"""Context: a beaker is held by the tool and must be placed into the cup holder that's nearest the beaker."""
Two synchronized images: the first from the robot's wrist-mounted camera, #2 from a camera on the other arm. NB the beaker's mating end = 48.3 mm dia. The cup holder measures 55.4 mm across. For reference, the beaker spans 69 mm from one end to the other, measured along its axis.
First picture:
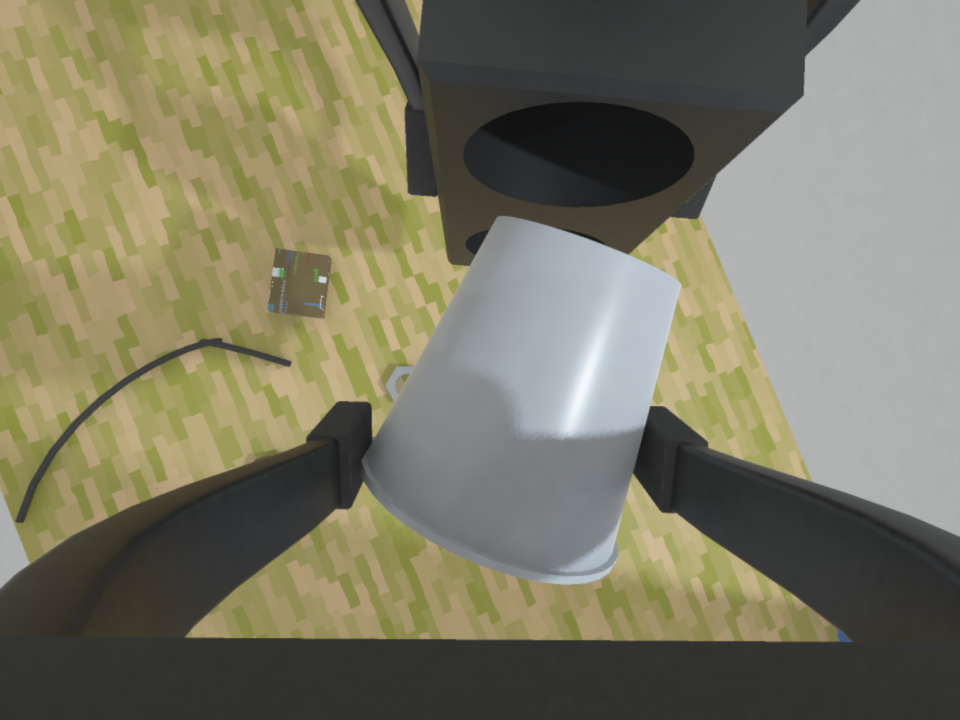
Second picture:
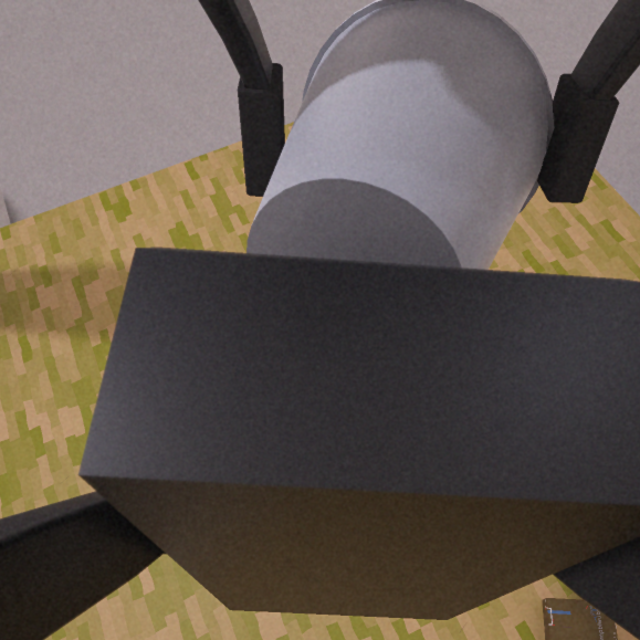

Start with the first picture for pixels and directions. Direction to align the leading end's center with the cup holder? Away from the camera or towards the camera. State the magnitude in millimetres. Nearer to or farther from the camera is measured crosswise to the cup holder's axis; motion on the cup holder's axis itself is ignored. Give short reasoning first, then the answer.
The first picture: leading end at (586, 252), cup holder at (574, 165)
The second picture: leading end at (351, 285), cup holder at (376, 362)
Let g be the gap along the axis, d the offset away from the first picture's camera, and s the offset to the right in the first picture
s ≈ 4.4 mm
In the first picture it looks 20.5 mm out along the axis: 0.91 g + 0.42 d - 0.01 s = 20.5
In the second picture it looks 16.4 mm out along the axis: 0.87 g - 0.47 d + 0.14 s = 16.4
Solving: g = 20.5 mm, d = 4.4 mm
So: Towards, 4.4 mm
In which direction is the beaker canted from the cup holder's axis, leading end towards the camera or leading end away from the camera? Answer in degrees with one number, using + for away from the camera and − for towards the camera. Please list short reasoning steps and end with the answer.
If it were straight, the beaker would be seen about 73° from end-on
It's seen about 84° from end-on
Its back end leans 84 - 73 = 11° away from the camera, so its leading end points towards the camera
So: -11
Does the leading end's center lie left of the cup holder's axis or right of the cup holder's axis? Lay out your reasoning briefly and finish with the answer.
Leading end at (586, 252), cup holder at (574, 165)
Gap along the axis ≈ 20.6 mm
Pushed straight in, it lands at (591, 173)
Its miss has a component of 17.9 px right
Scale that way ≈ 4.05 px/mm
Offset = 17.9 / 4.05 = 4.4 mm
So: Right
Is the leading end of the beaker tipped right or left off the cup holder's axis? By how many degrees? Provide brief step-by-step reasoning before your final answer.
Leading end at (586, 252)
50 mm back along its center line: (513, 432)
If it were straight, that would be at (572, 452)
The difference has a component of 61.0 px left
At about 3.95 px/mm, that's 61.0 / 3.95 = 15.4 mm
Its back end leans asin(15.4 / 50) = 18° that way, so its leading end points right
So: Right, 18°
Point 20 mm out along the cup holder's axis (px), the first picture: (568, 244)
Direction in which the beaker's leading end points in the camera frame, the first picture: [0.35, -0.92, -0.15]
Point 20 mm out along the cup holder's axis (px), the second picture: (377, 278)
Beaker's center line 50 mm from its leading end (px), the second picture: (406, 171)
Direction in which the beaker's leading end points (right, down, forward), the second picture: [-0.29, 0.73, -0.62]
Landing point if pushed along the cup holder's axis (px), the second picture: (348, 370)
